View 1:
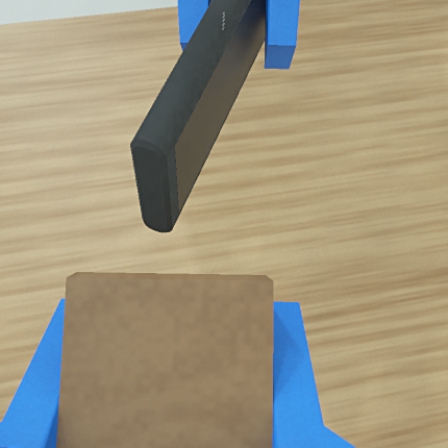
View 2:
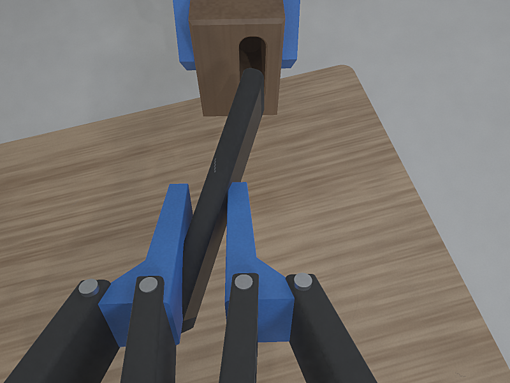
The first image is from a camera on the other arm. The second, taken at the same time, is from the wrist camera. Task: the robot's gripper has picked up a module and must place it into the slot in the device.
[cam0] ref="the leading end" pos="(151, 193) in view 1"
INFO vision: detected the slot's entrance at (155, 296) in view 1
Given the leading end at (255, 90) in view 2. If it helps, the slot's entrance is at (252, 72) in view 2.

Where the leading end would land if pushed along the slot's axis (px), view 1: (147, 288)
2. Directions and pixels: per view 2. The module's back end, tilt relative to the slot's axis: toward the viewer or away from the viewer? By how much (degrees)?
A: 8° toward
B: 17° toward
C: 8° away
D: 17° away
D
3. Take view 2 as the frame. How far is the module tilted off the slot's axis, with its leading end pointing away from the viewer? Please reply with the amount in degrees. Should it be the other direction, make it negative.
-17
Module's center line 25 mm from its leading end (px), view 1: (194, 112)
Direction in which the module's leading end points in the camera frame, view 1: [-0.32, 0.85, -0.42]
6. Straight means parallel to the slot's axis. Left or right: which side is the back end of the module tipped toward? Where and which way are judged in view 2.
Left
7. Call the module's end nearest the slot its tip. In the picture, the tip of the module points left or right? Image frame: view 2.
right
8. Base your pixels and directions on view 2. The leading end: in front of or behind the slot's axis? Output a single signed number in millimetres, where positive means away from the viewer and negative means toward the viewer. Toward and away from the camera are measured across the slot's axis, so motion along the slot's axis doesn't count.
-8.2
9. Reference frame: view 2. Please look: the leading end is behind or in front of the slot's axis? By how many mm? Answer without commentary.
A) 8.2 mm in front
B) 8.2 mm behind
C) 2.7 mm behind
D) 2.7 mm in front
A
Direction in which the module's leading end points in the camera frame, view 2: [0.29, -0.93, 0.23]
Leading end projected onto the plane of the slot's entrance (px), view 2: (253, 56)
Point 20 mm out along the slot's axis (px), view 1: (158, 210)
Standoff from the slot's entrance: 20.7 mm
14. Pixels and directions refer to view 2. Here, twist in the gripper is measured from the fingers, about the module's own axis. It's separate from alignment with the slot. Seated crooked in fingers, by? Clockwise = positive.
-3°
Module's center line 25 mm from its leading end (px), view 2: (236, 147)
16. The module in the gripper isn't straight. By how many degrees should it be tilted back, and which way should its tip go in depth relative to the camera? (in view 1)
15°, tip away from the camera
